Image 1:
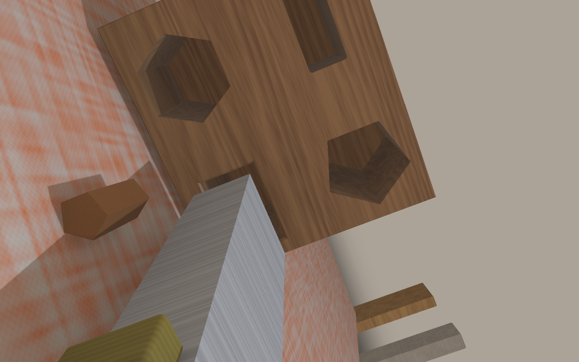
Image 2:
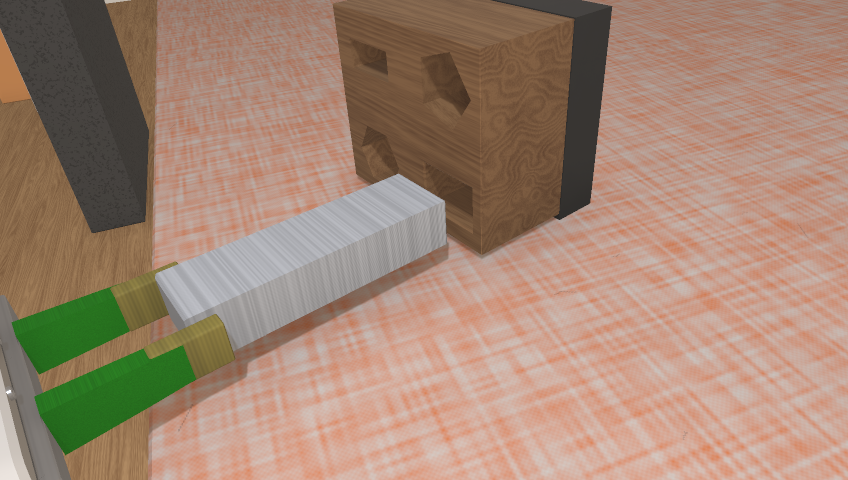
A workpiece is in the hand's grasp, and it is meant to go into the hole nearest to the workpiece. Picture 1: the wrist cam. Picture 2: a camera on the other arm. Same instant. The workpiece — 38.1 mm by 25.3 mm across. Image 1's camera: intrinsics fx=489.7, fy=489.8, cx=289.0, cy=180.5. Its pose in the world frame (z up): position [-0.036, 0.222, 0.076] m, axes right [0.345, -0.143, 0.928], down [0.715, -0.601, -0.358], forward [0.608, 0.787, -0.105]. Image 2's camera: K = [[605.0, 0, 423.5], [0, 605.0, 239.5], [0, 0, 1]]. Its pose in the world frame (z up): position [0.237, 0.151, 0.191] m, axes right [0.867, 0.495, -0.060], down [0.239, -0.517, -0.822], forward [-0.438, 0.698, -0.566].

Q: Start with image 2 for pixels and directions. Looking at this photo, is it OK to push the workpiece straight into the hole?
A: Yes. It's lined up and straight, so slide it straight in.
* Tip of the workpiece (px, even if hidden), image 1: (240, 223)
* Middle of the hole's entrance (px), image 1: (243, 211)
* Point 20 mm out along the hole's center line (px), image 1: (239, 227)
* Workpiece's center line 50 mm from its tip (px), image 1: (225, 279)
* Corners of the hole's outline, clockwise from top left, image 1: (200, 183), (252, 163), (285, 237), (234, 256)
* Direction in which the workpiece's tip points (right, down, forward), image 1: [0.00, -0.28, 0.96]
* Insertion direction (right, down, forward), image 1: [0.00, -0.28, 0.96]
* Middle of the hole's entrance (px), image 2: (447, 196)
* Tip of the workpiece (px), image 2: (424, 207)
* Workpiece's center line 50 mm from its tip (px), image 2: (341, 245)
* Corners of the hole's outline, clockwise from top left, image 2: (423, 163), (471, 188), (471, 231), (426, 203)
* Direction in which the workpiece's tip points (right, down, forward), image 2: [0.79, -0.39, 0.48]
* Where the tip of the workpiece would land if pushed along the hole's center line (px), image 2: (447, 196)
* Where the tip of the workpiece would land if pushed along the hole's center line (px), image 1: (243, 211)
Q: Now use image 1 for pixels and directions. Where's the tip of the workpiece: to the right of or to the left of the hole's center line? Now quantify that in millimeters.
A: 0 mm
